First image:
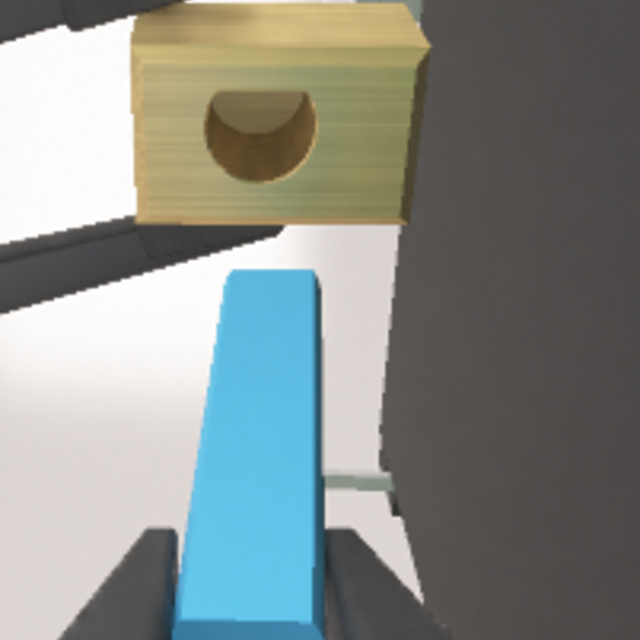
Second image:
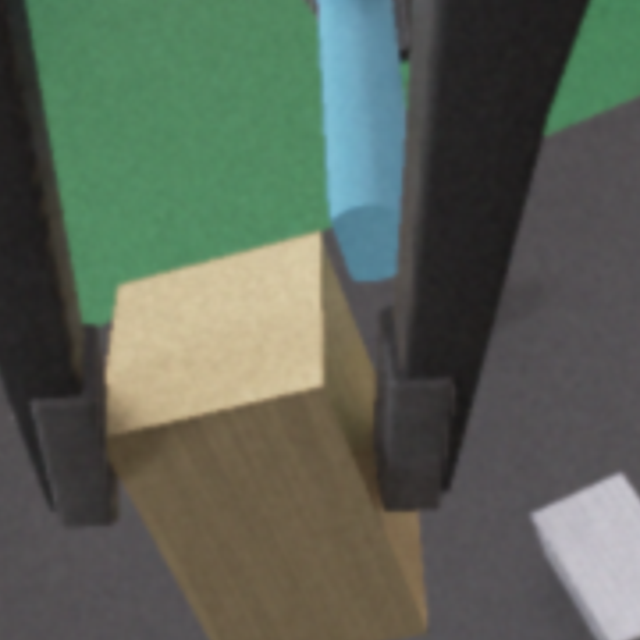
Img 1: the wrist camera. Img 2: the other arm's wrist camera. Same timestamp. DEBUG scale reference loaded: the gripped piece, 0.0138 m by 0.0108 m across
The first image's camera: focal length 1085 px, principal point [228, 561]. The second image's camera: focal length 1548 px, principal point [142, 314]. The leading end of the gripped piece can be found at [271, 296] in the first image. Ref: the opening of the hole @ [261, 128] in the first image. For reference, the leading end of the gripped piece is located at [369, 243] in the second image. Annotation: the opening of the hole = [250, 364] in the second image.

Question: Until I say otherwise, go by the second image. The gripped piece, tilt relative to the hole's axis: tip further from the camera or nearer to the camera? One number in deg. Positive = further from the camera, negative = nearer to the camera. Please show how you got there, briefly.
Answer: Tip at [369, 243]
50 mm back along its center line: [353, 41]
If it were straight, that would be at [358, 59]
The difference has a component of 19.0 px nearer to the camera
At about 5.47 px/mm, that's 19.0 / 5.47 = 3.5 mm
Its tail end leans asin(3.5 / 50) = 4° that way, so its tip points further from the camera
Final answer: 4
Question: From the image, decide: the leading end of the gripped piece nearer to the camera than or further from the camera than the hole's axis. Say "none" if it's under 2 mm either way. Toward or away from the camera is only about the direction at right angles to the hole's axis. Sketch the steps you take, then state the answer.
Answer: The second image: tip at [369, 243], hole at [250, 364]
The first image: tip at [271, 296], hole at [261, 128]
Let g be the gap along the axis, d the offset away from the second image's camera, and s the offset to the right in the second image
s ≈ 15.9 mm
In the second image it looks 17.2 mm out along the axis: 0.66 g - 0.75 d + 0.05 s = 17.2
In the first image it looks -0.9 mm across the axis (right is positive): 0.99 d + 0.16 s = -0.9
Solving: g = 20.9 mm, d = -3.5 mm
Final answer: Nearer
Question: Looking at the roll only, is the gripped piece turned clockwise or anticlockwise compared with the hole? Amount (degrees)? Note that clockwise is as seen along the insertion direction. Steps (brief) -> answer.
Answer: Across its tip, its midline runs from [331, 252] to [408, 234]
Matched to the hole, that would run from [331, 253] to [407, 233]
So it's rolled about 2° anticlockwise
Final answer: Anticlockwise, 2°
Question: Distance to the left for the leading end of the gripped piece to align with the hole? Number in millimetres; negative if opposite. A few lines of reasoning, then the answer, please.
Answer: Tip at [369, 243], hole at [250, 364]
Gap along the axis ≈ 21.0 mm
Pushed straight in, it lands at [375, 342]
Its miss has a component of 125.0 px to the right
Scale that way ≈ 7.86 px/mm
Offset = 125.0 / 7.86 = 15.9 mm
Final answer: 15.9
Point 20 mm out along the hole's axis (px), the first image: [266, 176]
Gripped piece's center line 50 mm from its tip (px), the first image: [256, 510]
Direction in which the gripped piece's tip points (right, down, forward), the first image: [0.06, -0.63, 0.77]
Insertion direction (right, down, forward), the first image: [-0.01, -0.63, 0.78]
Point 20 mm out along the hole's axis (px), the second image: [254, 270]
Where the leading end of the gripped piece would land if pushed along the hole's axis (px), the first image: [266, 237]
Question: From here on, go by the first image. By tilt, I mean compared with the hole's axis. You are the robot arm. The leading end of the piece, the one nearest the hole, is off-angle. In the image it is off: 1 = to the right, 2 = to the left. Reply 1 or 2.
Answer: 1
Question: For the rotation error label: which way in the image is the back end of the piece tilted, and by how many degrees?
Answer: Left, 4°
